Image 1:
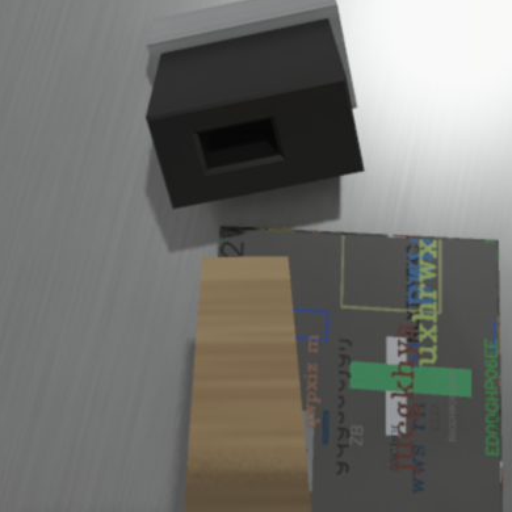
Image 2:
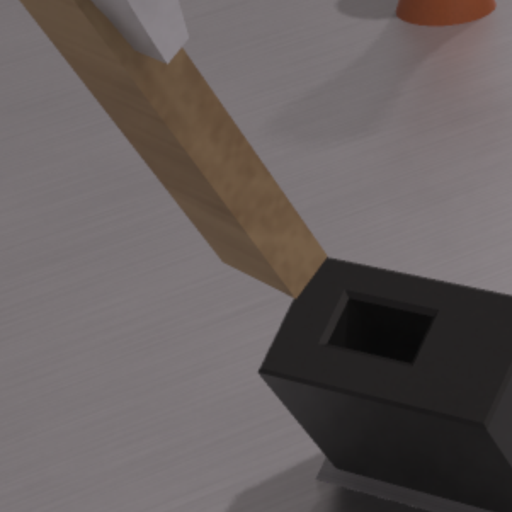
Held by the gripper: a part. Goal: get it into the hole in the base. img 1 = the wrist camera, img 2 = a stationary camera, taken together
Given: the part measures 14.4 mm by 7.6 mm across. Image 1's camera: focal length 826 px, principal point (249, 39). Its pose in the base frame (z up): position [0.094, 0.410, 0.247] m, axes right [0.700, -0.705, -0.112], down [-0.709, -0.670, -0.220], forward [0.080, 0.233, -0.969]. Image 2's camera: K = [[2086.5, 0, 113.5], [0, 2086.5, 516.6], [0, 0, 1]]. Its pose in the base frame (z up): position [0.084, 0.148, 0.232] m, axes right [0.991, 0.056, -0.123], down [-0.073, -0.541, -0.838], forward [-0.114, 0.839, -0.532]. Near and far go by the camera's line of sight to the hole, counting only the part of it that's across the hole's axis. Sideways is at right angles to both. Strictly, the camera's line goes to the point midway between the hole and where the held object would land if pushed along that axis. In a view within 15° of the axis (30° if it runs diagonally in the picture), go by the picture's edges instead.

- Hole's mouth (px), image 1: (238, 146)
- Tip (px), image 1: (244, 275)
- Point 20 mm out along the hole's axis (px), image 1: (238, 199)
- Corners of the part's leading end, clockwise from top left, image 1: (201, 256), (287, 255), (287, 293), (202, 293)
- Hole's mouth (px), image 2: (377, 327)
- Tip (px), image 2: (275, 260)
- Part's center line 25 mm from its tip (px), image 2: (202, 162)
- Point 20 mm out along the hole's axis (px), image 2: (331, 260)
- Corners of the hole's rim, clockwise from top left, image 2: (346, 295), (431, 313), (409, 360), (324, 341)
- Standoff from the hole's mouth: 32.1 mm
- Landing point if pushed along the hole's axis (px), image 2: (354, 368)
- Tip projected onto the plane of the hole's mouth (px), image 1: (243, 178)

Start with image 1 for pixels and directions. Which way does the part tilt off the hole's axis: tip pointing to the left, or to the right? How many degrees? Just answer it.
0°

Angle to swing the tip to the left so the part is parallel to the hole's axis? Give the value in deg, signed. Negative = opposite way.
0

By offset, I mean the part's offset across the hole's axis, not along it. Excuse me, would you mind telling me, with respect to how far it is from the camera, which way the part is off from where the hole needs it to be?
Too far from the camera

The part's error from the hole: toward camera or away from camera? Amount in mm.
Away from camera, 7.4 mm.

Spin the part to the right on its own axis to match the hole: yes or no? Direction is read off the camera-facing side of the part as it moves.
No

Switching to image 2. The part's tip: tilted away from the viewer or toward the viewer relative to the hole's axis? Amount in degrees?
0°

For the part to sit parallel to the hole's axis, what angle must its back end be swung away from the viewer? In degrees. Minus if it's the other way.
0
